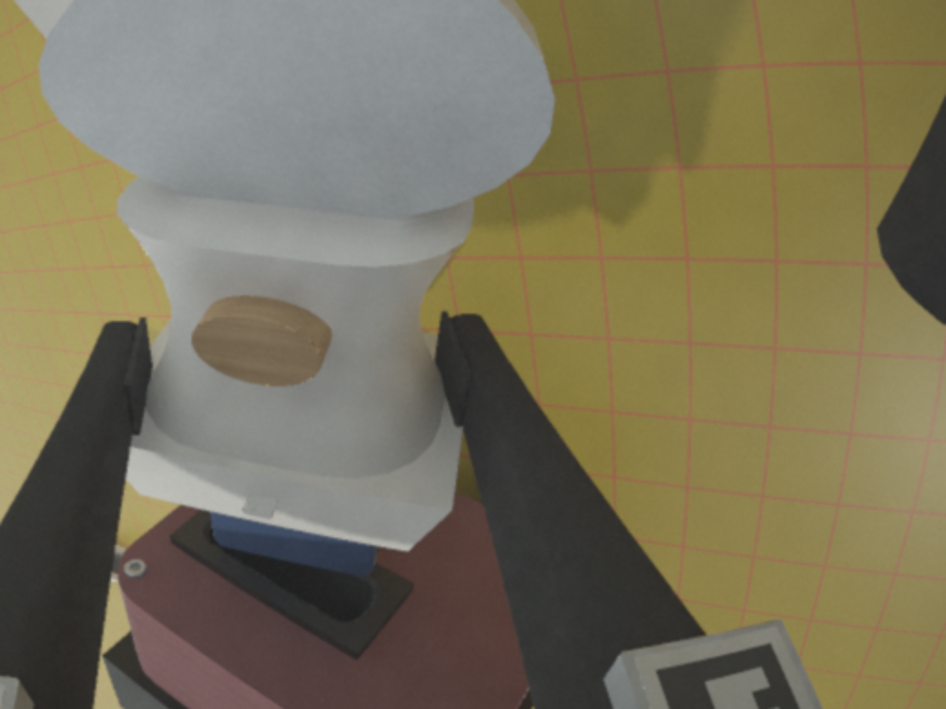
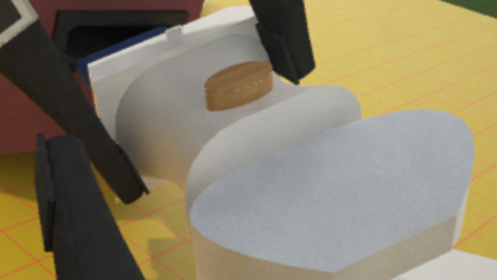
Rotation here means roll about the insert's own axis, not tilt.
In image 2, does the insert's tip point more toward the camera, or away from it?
Away

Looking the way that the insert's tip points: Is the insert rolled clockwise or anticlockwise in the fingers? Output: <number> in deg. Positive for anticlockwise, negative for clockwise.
-17

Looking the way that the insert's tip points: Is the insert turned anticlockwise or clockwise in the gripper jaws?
Clockwise

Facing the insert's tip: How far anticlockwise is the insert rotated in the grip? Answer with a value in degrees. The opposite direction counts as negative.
+17

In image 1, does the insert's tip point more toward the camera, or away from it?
Away
